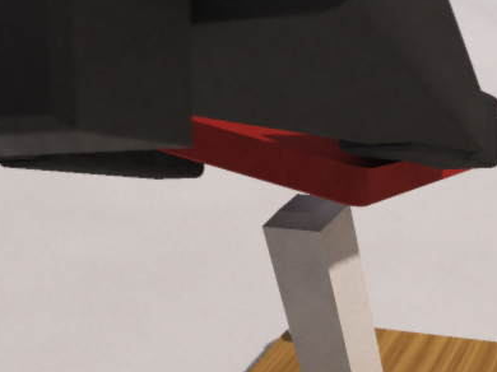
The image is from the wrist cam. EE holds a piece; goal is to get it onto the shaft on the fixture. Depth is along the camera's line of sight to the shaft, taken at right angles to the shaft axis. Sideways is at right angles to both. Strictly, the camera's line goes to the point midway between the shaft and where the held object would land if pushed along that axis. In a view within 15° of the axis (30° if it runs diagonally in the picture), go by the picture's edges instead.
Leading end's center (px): (291, 143)
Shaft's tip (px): (304, 203)
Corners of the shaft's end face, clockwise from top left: (277, 210), (297, 193), (331, 196), (312, 213)
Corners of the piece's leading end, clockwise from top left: (19, 110), (247, 100), (482, 166), (360, 210)
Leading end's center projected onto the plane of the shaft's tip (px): (306, 208)
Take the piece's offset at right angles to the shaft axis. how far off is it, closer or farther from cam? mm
closer, 1.9 mm
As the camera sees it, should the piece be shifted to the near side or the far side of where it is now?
the far side
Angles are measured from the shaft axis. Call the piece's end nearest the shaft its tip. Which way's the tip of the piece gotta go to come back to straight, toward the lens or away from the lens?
Away
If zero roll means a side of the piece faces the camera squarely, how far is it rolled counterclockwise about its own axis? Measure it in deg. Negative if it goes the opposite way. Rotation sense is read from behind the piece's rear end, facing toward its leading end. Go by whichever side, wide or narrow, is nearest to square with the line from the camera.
-29.9
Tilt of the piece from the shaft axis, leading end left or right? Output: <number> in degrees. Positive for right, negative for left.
-19.5
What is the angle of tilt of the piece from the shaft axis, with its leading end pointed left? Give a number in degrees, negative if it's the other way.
19.5
